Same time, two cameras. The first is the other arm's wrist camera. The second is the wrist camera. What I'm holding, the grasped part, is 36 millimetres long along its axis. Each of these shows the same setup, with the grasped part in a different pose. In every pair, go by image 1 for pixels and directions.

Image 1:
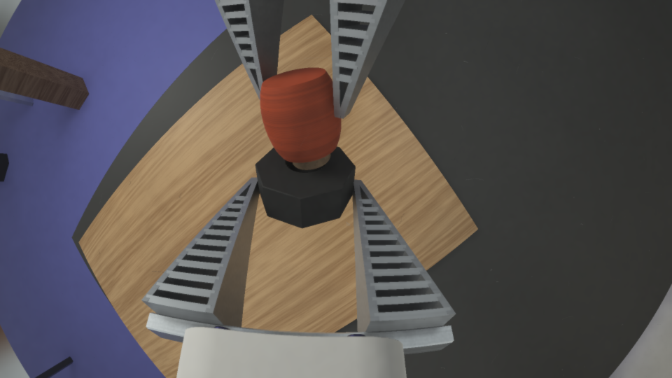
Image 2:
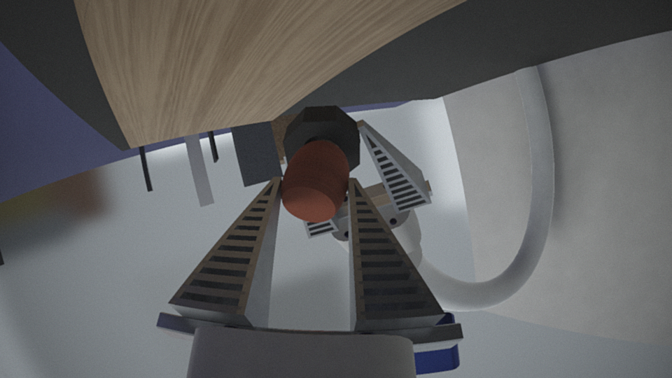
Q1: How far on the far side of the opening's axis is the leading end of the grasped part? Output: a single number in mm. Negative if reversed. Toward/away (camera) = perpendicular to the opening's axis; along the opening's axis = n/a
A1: -1.5
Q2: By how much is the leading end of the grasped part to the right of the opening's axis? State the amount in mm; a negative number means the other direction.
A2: +2.6
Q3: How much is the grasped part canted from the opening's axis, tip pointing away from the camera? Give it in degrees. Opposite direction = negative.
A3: -2
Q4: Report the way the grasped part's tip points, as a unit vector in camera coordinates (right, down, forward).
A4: [0.13, 0.78, 0.61]

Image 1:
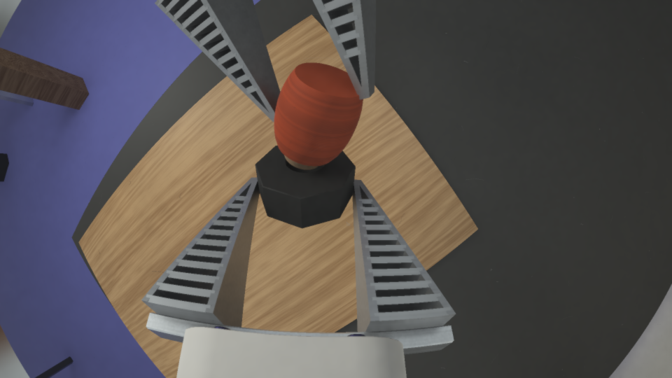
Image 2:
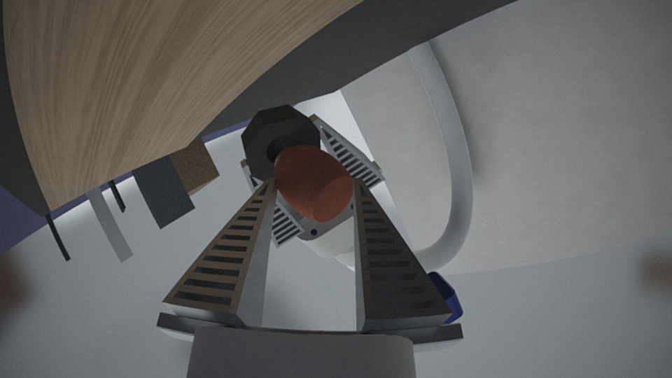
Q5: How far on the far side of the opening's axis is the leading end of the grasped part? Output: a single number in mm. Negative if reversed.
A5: -3.5
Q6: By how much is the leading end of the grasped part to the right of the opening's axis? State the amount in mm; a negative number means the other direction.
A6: -1.2
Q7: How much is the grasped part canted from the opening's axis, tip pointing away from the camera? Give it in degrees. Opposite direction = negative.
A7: +9
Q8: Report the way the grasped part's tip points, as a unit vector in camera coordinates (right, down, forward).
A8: [-0.33, 0.65, 0.69]

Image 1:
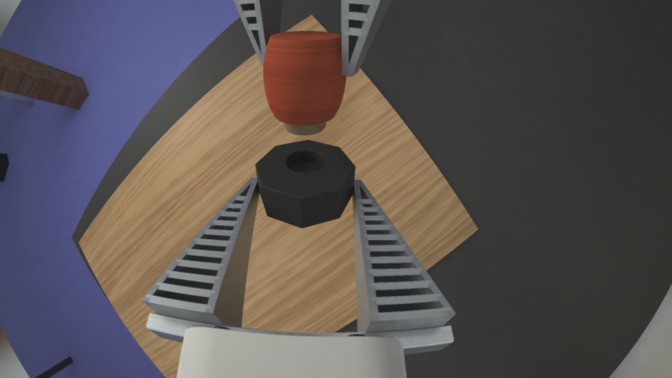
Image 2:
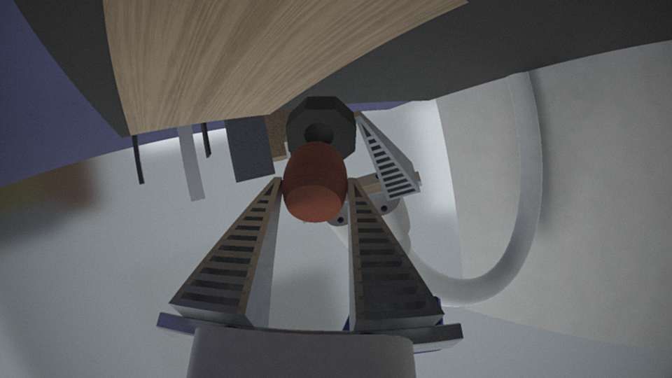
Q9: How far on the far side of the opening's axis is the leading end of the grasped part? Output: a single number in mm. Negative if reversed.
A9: 0.0
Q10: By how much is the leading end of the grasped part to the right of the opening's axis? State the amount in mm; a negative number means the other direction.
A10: 0.0
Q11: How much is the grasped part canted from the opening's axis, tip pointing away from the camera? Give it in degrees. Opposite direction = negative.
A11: 0
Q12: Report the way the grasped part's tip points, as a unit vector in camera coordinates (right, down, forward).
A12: [-0.05, 0.77, 0.63]

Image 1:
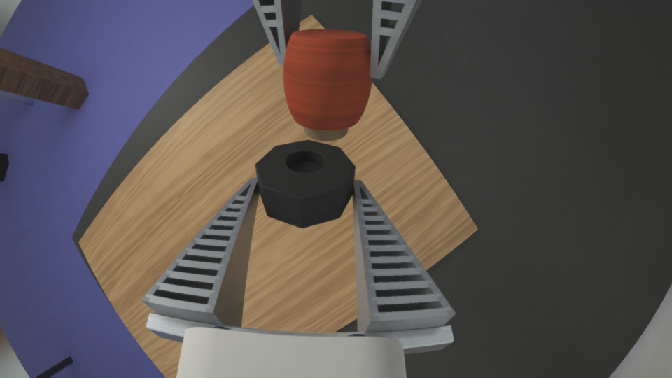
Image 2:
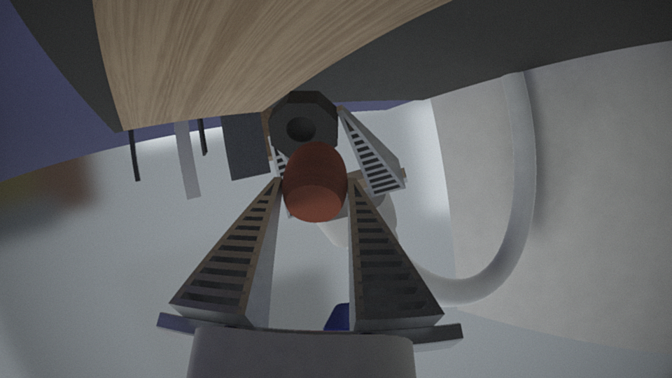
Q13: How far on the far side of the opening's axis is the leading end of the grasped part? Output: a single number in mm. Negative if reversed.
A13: -7.0
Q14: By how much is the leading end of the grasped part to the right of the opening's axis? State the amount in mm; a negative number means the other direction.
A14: +8.0
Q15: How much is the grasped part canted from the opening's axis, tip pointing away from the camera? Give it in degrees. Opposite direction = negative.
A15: 0
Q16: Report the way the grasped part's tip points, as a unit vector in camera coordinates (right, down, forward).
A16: [-0.05, 0.77, 0.63]

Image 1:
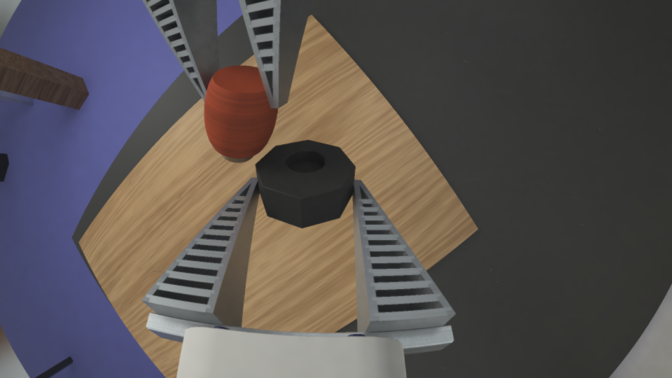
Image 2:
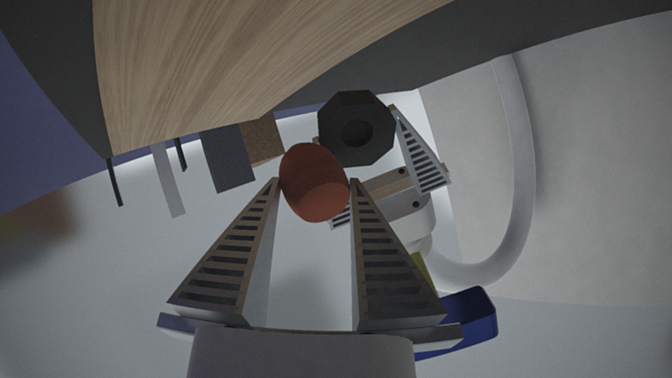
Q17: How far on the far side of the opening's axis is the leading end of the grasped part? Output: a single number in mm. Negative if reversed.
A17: +10.8
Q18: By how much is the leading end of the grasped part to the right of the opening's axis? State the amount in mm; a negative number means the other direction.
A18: -29.3
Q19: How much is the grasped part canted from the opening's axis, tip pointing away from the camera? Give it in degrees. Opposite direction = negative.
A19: +10
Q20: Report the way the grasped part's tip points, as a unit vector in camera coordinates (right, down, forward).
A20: [-0.29, 0.67, 0.69]
